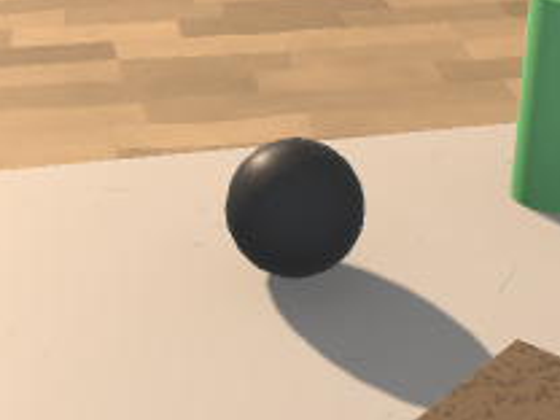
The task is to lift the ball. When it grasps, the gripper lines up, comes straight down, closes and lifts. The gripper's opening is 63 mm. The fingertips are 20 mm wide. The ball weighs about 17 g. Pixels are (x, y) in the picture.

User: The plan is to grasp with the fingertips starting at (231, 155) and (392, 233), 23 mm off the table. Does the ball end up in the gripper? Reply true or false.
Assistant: true
